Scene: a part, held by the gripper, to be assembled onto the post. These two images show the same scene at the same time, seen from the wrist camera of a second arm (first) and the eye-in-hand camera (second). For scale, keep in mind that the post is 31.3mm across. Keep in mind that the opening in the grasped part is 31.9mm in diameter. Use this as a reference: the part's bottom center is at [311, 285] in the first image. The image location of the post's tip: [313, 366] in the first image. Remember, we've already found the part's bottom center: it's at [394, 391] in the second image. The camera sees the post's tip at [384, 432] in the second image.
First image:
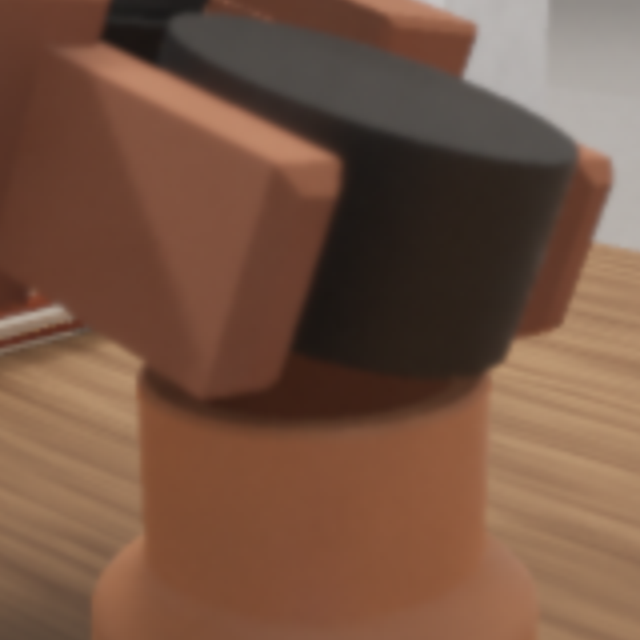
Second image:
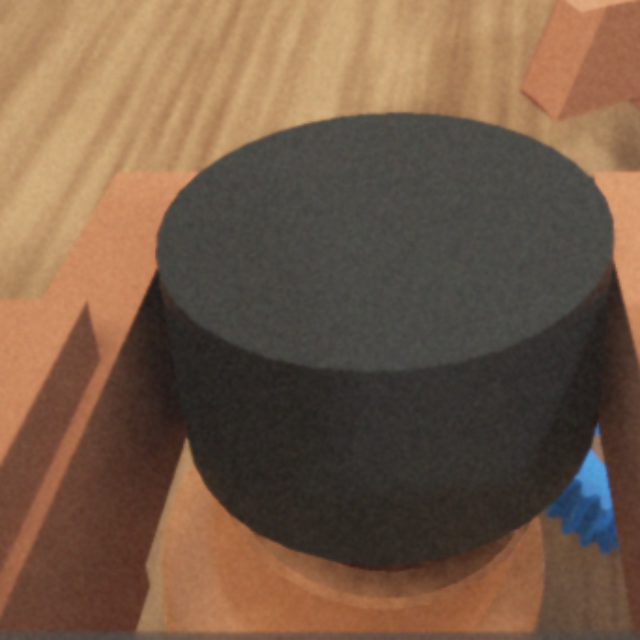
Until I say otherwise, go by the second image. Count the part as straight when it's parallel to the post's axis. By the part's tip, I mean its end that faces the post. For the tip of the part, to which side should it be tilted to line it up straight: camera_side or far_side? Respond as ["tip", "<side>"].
["tip", "far_side"]
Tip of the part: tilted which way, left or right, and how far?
12° to the right
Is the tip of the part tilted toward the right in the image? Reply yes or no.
yes
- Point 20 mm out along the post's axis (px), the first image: [311, 143]
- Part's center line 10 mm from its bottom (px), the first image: [346, 179]
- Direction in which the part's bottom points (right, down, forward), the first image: [-0.28, 0.91, 0.32]
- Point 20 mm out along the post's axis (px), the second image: [414, 306]
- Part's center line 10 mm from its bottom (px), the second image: [391, 302]
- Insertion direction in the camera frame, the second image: [-0.17, 0.72, 0.67]
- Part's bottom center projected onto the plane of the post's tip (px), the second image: [384, 433]
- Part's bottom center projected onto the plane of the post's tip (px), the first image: [312, 366]
